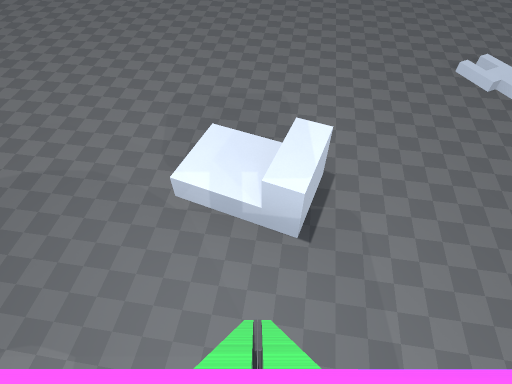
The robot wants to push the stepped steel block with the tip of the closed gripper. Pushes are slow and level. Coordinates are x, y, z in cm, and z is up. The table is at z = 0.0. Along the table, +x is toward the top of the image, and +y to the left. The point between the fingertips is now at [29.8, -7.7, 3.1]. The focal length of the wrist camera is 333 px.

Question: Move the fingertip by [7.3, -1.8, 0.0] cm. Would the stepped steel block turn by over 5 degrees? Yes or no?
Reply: Yes

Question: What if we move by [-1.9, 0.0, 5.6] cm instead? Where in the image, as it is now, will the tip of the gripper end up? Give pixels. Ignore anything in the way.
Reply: [257, 350]

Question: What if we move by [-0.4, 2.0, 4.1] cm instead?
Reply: [171, 300]
